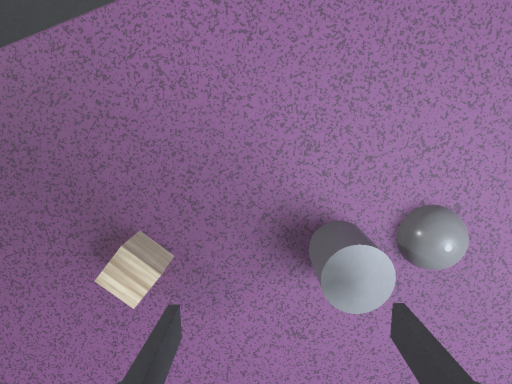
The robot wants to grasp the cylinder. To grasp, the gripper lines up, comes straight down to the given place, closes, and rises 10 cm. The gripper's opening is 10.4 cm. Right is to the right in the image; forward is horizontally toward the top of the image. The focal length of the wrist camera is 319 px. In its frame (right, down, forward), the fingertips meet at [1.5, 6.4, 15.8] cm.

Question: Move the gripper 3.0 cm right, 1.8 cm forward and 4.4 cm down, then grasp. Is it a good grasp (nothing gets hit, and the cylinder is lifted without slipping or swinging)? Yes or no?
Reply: Yes

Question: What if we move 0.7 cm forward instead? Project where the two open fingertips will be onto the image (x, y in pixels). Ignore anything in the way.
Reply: [180, 308] and [392, 307]

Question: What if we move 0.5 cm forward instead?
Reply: [180, 312] and [392, 311]

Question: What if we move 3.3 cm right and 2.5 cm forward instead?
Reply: [247, 274] and [465, 273]

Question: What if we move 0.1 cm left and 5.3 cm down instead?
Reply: [198, 274] and [357, 273]

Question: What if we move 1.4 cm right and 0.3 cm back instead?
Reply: [208, 327] and [418, 326]
